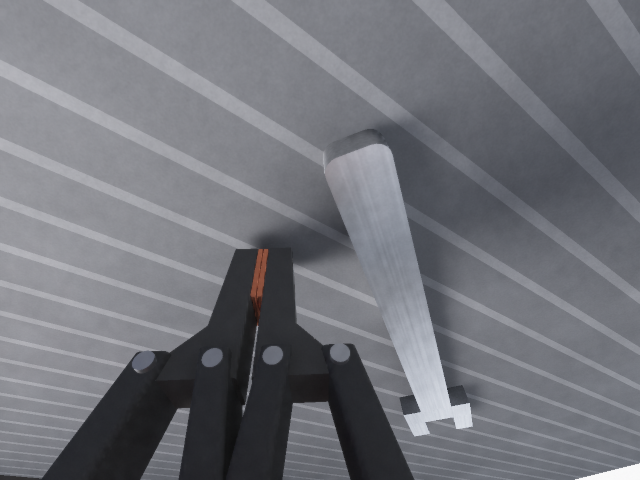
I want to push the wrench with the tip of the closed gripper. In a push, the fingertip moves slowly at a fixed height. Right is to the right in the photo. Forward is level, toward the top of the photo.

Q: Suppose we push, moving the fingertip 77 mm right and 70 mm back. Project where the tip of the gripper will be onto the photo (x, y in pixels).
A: (435, 359)

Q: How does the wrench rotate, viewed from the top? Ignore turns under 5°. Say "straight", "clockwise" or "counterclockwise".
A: clockwise

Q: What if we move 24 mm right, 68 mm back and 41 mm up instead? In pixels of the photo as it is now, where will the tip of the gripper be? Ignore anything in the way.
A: (337, 460)
